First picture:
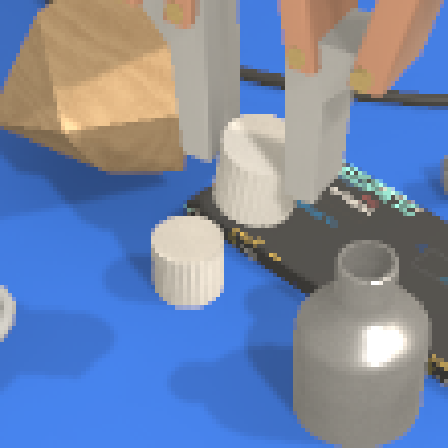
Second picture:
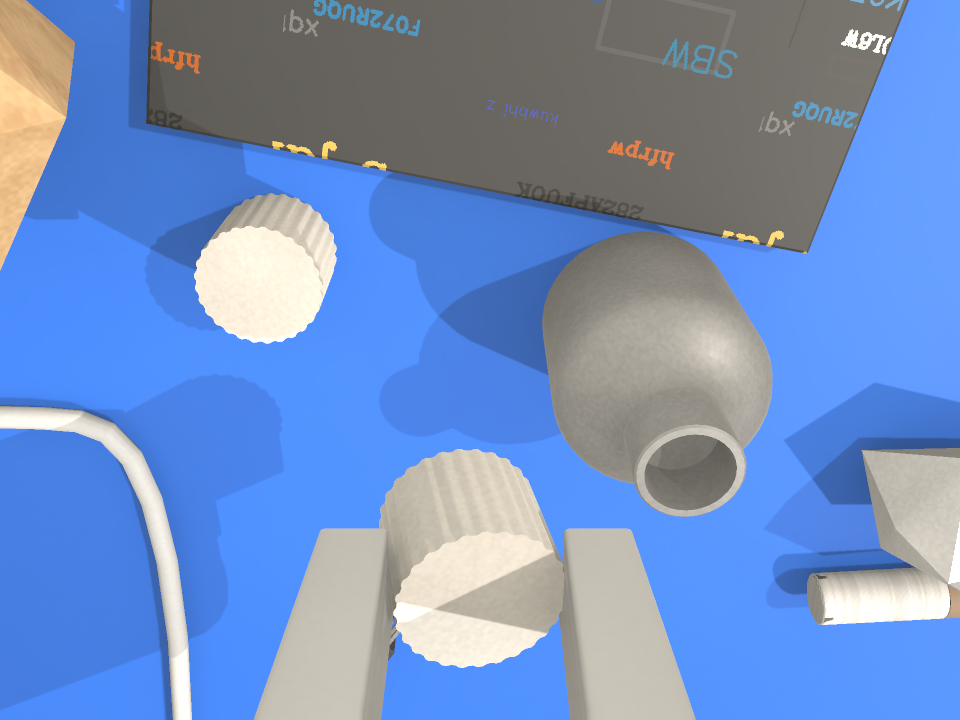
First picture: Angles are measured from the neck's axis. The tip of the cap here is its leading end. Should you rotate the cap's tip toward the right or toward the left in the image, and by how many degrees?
Toward the right, 10°
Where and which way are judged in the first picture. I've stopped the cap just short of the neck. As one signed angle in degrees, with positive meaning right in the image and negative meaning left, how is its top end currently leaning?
10°
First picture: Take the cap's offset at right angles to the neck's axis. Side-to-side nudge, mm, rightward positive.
28 mm
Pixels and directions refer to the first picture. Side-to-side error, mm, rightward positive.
-28 mm
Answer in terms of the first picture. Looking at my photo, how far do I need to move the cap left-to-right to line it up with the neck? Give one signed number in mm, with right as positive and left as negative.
+28 mm
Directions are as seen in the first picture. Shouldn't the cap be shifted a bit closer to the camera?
Yes
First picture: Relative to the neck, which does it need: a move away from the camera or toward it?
toward
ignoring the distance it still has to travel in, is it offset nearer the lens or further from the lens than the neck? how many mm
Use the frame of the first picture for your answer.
further from the lens, 14 mm
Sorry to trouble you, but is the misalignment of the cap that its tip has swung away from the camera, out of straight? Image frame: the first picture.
Yes
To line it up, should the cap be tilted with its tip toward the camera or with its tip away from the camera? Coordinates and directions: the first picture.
Tilt it 6° with its tip toward the camera.
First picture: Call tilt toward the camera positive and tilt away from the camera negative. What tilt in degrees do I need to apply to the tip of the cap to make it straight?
+6°
